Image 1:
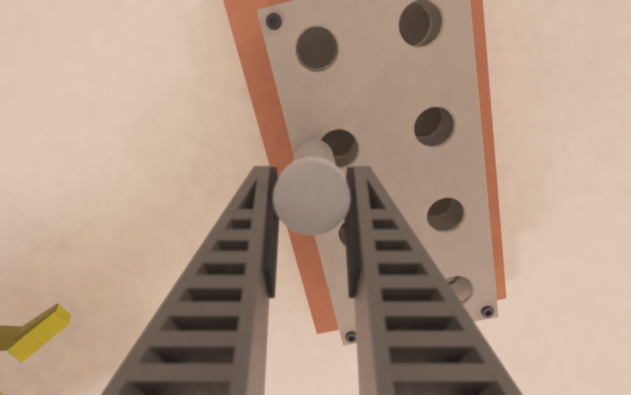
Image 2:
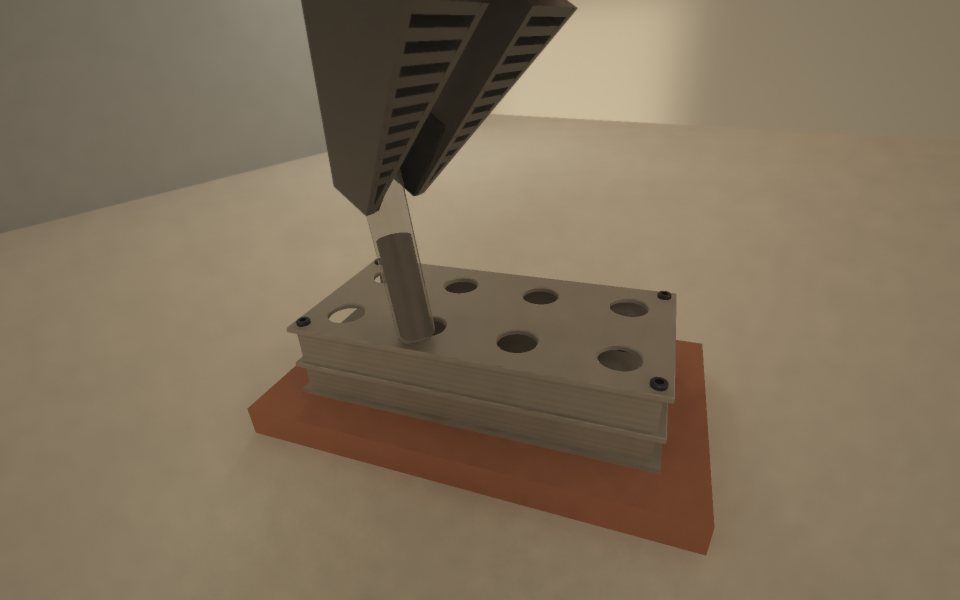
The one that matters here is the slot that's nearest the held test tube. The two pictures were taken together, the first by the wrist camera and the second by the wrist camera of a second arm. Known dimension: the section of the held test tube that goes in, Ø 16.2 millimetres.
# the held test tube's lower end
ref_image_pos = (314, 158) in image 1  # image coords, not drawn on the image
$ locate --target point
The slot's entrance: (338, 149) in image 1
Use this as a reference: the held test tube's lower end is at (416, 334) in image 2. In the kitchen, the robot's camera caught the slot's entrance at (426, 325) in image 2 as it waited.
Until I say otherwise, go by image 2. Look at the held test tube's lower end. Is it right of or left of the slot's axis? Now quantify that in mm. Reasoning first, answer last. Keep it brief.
Tip at (416, 334), slot at (426, 325)
Gap along the axis ≈ 2.0 mm
Pushed straight in, it lands at (417, 338)
Its miss has a component of 10.6 px left
Scale that way ≈ 2.32 px/mm
Offset = 10.6 / 2.32 = 4.6 mm
So: 4.6 mm left
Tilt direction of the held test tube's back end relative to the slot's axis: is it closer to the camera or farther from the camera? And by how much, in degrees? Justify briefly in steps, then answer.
If it were straight, the held test tube would be seen about 58° from end-on
It's seen about 63° from end-on
Its back end leans 63 - 58 = 5° farther from the camera, so its tip points closer to the camera
So: 5° farther
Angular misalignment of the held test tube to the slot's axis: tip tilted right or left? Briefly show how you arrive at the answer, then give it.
Tip at (416, 334)
50 mm back along its center line: (389, 220)
If it were straight, that would be at (403, 222)
The difference has a component of 13.8 px left
At about 2.68 px/mm, that's 13.8 / 2.68 = 5.1 mm
Its back end leans asin(5.1 / 50) = 6° that way, so its tip points right
So: right
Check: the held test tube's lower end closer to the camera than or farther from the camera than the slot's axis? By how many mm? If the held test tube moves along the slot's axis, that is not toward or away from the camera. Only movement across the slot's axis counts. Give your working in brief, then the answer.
Image 2: tip at (416, 334), slot at (426, 325)
Image 1: tip at (314, 158), slot at (338, 149)
Let g be the gap along the axis, d the offset away from image 2's camera, and s the offset to the right in image 2
s ≈ -4.6 mm
In image 2 it looks -3.4 mm out along the axis: 0.86 g + 0.52 d + 0.01 s = -3.4
In image 1 it looks -10.9 mm across the axis (right is positive): 0.87 d + 0.49 s = -10.9
Solving: g = 2.1 mm, d = -9.9 mm
So: 9.9 mm closer
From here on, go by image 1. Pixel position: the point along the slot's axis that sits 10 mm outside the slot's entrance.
(339, 155)
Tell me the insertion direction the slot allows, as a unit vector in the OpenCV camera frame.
[0.01, -0.36, 0.93]
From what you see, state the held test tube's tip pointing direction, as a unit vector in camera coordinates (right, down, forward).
[0.02, -0.24, 0.97]
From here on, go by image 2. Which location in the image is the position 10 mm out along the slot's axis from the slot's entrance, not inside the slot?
(424, 306)
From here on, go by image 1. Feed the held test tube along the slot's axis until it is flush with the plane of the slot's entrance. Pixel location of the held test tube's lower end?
(314, 156)
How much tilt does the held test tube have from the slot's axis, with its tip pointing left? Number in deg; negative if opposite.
0
